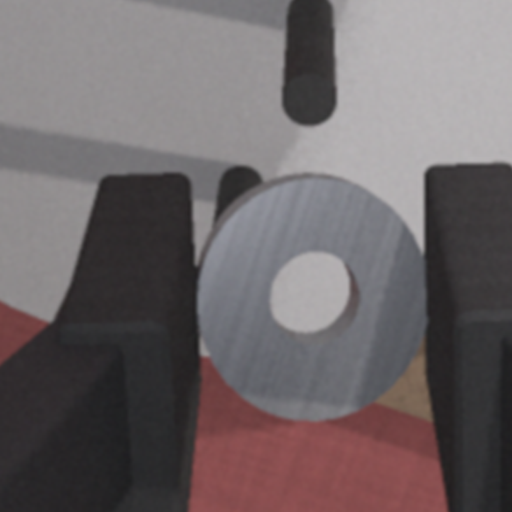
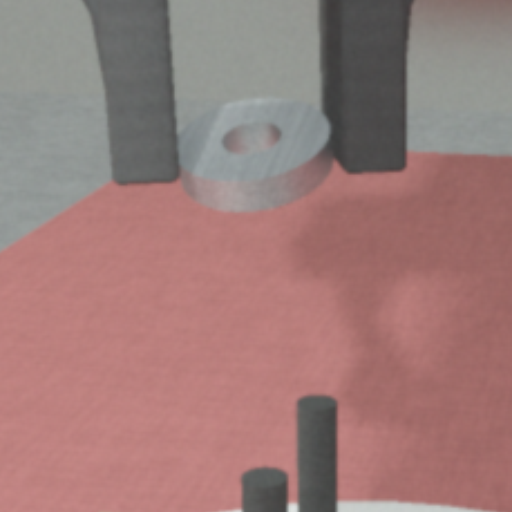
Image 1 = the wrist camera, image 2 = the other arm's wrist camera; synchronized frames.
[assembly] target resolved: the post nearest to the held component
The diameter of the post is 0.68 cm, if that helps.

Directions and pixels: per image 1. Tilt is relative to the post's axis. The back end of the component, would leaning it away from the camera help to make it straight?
Yes
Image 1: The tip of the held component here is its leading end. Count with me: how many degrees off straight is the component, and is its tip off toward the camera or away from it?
19 degrees, away from the camera.
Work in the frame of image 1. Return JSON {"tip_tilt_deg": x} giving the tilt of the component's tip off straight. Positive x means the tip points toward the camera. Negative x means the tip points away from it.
{"tip_tilt_deg": -19}
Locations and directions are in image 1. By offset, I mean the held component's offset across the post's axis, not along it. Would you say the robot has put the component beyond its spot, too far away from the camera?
No
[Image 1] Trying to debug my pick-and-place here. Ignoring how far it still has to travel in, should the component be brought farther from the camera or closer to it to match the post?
Farther
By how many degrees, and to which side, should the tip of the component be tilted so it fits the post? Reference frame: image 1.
9° to the right
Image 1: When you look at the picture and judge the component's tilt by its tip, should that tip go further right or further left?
The tip should go further right.
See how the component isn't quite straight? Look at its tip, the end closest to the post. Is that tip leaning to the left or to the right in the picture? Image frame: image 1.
Left
